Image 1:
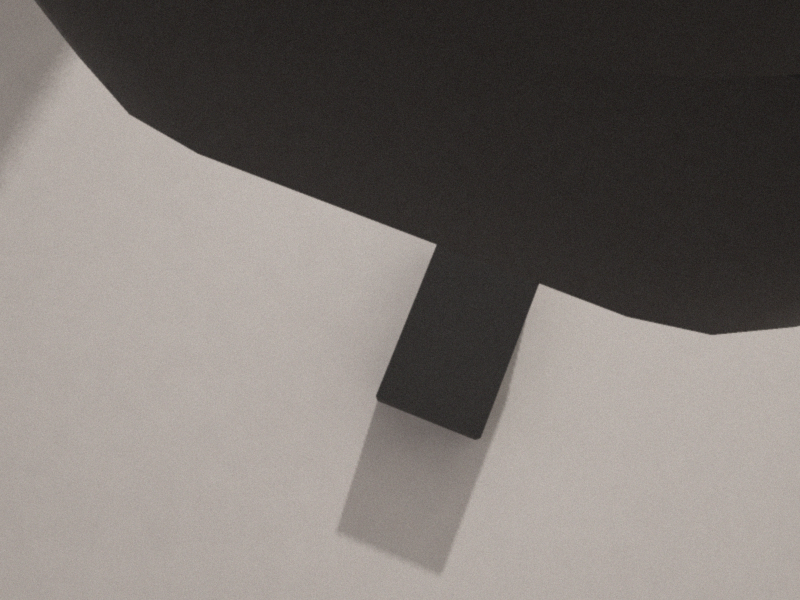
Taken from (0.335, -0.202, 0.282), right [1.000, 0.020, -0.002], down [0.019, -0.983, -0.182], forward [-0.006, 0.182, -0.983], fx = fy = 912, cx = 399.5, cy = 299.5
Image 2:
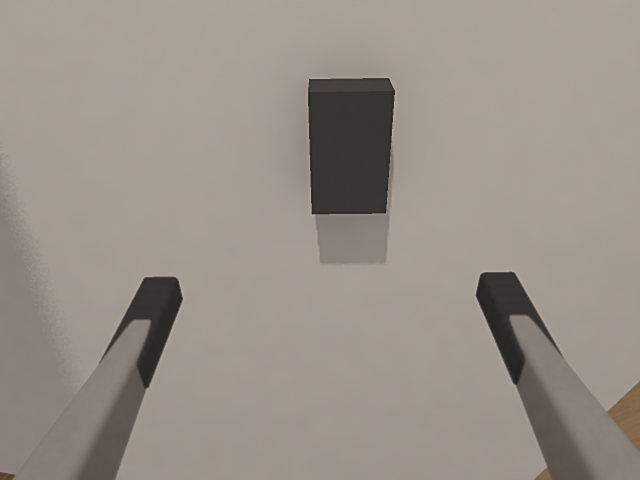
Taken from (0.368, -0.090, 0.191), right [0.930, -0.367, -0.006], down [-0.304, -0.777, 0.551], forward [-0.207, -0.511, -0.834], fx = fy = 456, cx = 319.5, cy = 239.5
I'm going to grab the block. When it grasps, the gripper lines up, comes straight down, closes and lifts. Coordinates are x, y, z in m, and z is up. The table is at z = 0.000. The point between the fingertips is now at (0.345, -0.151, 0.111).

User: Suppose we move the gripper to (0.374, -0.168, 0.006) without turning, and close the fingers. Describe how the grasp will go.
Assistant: A finger hits the block on the way in.

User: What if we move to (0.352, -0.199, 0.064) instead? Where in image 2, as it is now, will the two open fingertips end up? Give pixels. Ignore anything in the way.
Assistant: (300, 294) and (483, 292)

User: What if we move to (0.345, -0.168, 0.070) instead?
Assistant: (243, 244) and (450, 241)

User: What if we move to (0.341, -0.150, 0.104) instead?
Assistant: (171, 269) and (449, 265)

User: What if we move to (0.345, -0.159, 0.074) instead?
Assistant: (226, 227) and (446, 223)

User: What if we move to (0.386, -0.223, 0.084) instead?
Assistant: (417, 356) and (615, 354)

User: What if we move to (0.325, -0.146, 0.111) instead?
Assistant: (92, 298) and (381, 295)

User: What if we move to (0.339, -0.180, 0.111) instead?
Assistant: (216, 375) and (471, 373)

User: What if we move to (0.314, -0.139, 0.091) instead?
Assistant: (74, 238) and (324, 234)
